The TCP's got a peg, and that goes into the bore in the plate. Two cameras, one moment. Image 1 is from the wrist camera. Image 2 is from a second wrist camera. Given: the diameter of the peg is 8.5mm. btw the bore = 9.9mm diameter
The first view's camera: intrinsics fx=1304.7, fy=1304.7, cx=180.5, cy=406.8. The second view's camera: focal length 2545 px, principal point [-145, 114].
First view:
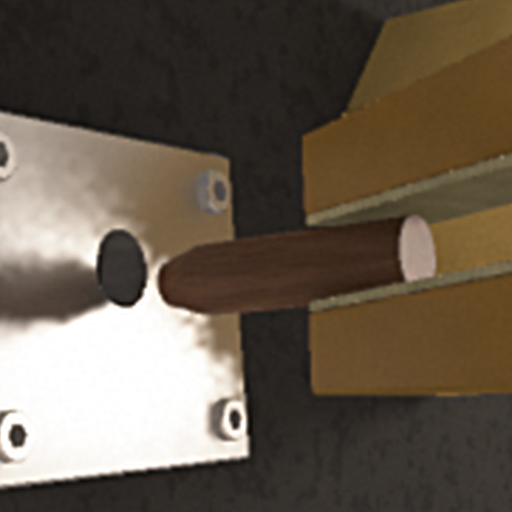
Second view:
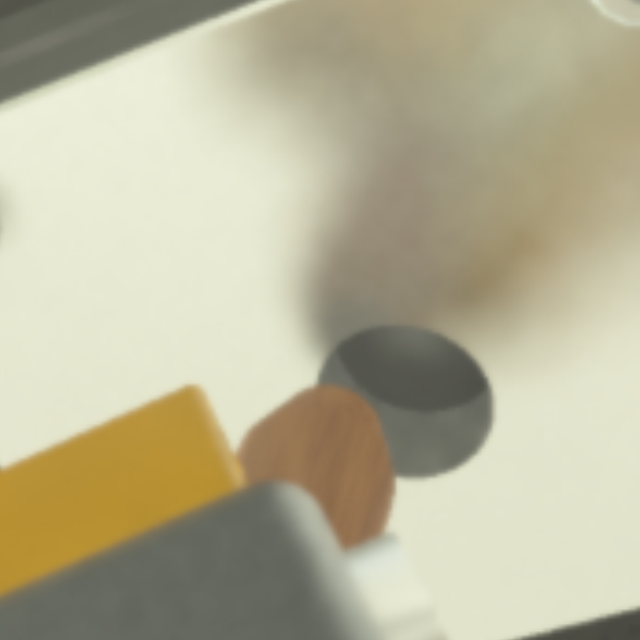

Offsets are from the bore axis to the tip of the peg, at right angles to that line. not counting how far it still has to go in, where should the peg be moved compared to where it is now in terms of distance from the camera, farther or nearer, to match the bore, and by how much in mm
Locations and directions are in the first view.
nearer, 2.3 mm
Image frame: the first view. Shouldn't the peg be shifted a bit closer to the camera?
Yes
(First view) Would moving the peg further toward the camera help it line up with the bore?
Yes
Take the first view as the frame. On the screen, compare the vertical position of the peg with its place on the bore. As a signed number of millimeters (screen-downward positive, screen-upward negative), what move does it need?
-2.6 mm
